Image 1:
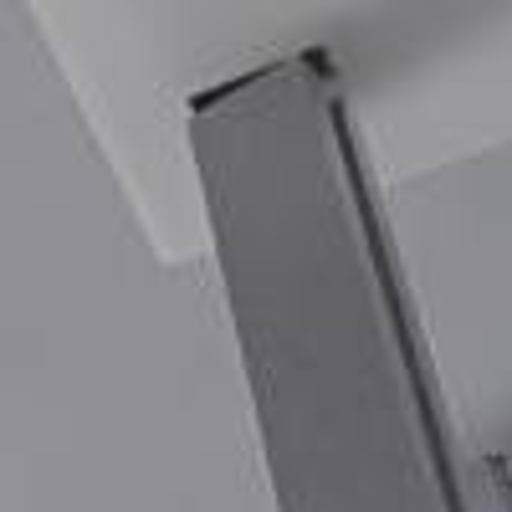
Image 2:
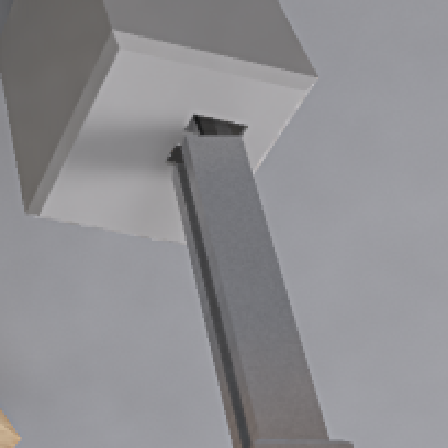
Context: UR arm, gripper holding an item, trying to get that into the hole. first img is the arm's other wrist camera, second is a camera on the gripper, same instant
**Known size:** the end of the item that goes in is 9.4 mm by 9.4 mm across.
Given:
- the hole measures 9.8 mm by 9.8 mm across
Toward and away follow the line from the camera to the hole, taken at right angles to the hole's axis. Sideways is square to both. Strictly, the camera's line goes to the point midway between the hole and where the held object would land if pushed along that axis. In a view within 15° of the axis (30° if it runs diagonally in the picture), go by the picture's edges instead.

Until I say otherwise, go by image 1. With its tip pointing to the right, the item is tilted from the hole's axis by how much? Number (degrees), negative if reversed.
+1

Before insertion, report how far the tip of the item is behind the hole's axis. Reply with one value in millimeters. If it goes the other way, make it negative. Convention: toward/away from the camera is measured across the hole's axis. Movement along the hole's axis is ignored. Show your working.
Image 1: tip at [272, 122], hole at [272, 113]
Image 2: tip at [205, 156], hole at [205, 144]
Let g be the gap along the axis, d the offset away from image 1's camera, and s the offset to the right in image 1
s ≈ -0.2 mm
In image 1 it looks 0.6 mm out along the axis: 0.75 g + 0.66 d = 0.6
In image 2 it looks 1.8 mm out along the axis: 0.65 g - 0.51 d - 0.56 s = 1.8
Solving: g = 1.7 mm, d = -1.1 mm
Answer: -1.1

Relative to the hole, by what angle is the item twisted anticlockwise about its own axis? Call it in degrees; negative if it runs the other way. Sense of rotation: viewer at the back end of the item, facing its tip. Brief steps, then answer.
Across its tip, its midline runs from [217, 155] to [329, 88]
Matched to the hole, that would run from [211, 145] to [334, 98]
So it's rolled about 14° anticlockwise
Answer: +14

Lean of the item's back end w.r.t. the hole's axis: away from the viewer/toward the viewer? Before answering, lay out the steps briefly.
If it were straight, the item would be seen about 49° from end-on
It's seen about 43° from end-on
Its back end leans 49 - 43 = 6° toward the viewer, so its tip points away from the viewer
Answer: toward

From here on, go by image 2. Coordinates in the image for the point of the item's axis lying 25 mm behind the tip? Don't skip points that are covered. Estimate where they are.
[234, 266]

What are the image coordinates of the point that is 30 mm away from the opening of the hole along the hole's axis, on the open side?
[250, 264]

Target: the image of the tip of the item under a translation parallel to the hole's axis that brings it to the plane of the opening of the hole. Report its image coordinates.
[203, 150]

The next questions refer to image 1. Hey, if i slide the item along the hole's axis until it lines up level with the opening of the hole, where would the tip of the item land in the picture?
[267, 105]
